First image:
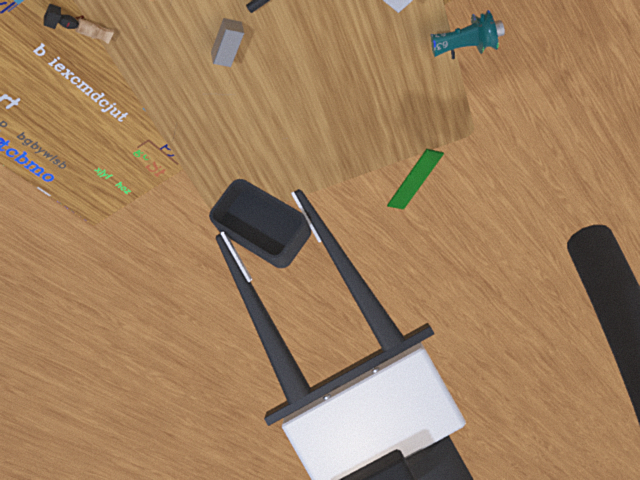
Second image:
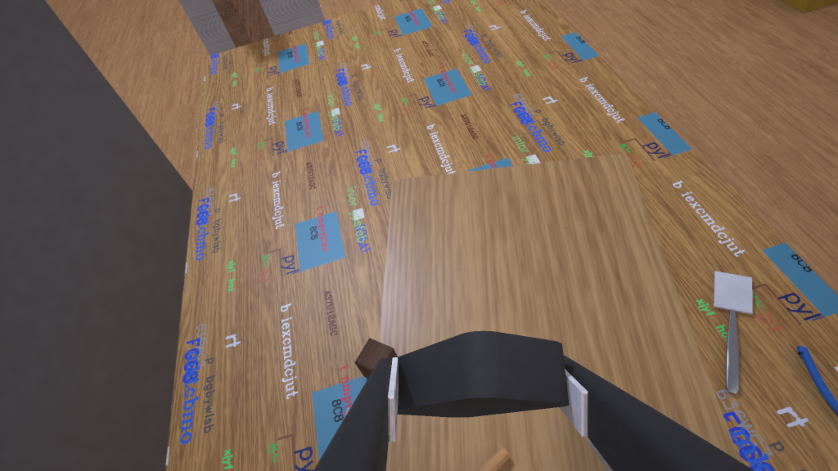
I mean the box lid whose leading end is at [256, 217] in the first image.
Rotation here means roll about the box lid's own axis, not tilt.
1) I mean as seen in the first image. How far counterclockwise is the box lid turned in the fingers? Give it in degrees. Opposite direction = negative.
29
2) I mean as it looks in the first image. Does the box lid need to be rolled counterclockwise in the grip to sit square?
No
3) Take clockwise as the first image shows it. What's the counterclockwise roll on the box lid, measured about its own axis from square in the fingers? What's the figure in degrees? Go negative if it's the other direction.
29
